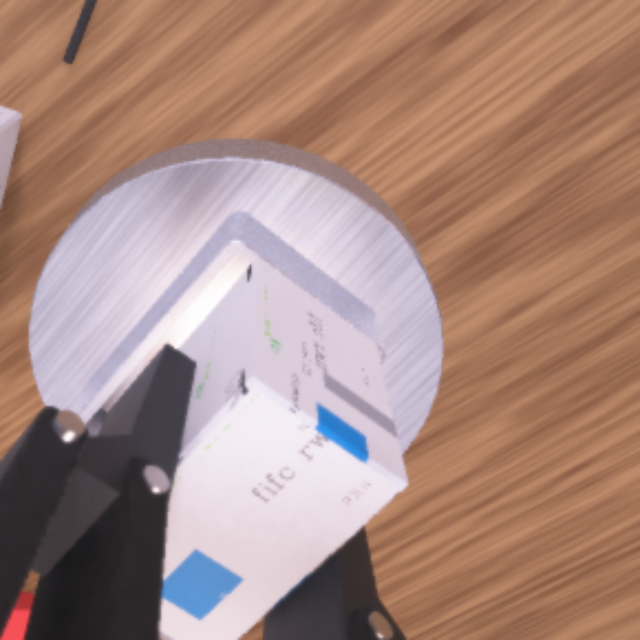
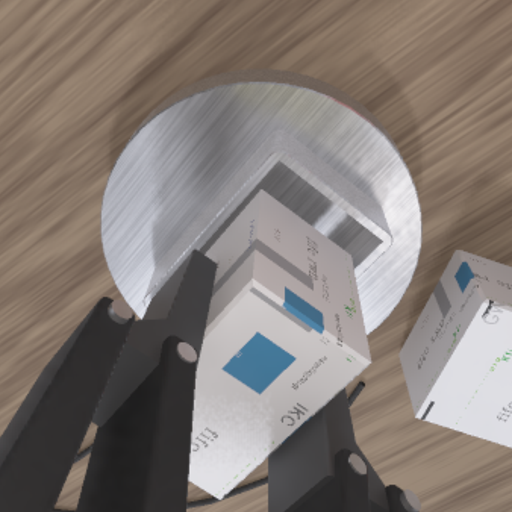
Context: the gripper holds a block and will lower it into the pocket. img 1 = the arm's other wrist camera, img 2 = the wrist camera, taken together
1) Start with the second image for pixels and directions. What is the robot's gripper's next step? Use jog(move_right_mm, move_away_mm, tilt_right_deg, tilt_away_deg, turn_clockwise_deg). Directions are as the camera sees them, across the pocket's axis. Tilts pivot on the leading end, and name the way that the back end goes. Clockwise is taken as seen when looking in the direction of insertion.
jog(4.4, -4.4, 1, 0, 1)
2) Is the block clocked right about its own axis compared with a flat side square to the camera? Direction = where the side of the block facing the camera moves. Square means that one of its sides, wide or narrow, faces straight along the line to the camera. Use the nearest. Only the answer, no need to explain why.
yes
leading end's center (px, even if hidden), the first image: (239, 383)
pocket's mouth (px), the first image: (218, 397)
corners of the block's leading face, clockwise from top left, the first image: (258, 260), (368, 341), (222, 491), (117, 422)
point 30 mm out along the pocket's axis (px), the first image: (208, 480)
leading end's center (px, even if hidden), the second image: (247, 285)
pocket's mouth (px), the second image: (263, 273)
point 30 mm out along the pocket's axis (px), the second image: (260, 334)
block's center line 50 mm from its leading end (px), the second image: (234, 401)
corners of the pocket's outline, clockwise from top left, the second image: (279, 160), (383, 241), (250, 370), (151, 303)
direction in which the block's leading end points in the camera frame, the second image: [0.08, -0.39, 0.92]
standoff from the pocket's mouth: 0.3 mm
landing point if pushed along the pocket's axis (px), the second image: (247, 284)
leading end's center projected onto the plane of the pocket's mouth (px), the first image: (239, 382)
